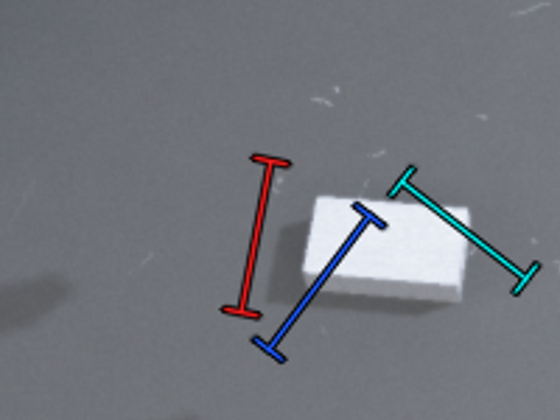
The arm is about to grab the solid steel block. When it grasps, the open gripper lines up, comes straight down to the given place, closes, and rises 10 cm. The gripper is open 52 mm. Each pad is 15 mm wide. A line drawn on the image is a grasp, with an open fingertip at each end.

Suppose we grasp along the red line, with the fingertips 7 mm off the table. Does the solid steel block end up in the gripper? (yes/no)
no
